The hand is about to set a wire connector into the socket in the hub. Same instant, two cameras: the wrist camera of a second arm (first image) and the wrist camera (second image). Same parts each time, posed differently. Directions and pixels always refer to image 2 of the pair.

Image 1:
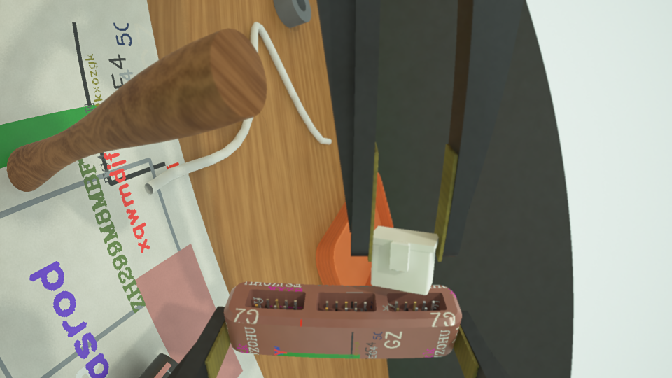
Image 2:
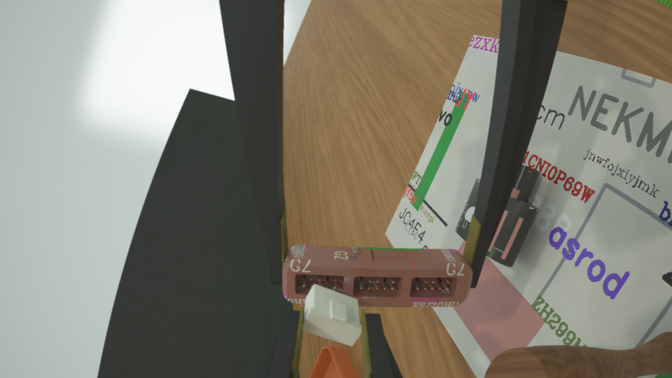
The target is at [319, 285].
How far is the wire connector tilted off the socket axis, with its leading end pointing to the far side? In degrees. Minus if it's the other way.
-7
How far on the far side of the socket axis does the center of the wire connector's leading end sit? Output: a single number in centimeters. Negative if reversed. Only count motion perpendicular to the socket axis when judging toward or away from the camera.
0.3
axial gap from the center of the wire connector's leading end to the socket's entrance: 0.5 cm

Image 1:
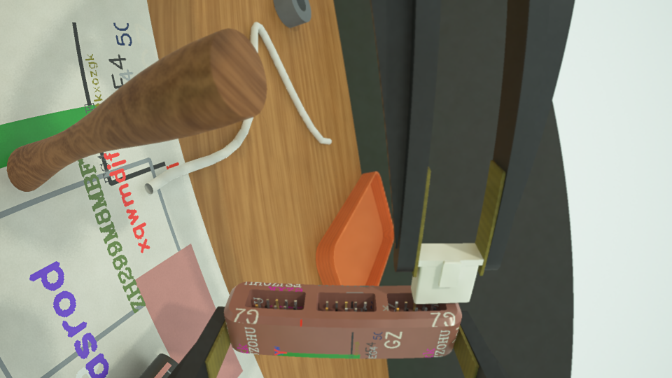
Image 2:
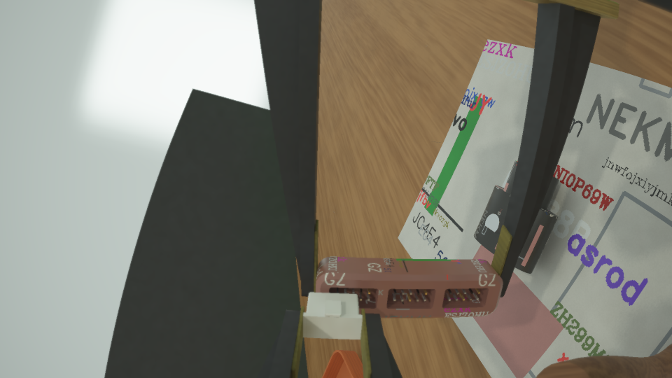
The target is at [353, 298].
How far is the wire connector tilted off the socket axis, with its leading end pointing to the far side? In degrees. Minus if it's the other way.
0
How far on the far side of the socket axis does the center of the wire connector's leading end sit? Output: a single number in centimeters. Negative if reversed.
0.1
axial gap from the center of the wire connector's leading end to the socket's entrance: 0.1 cm
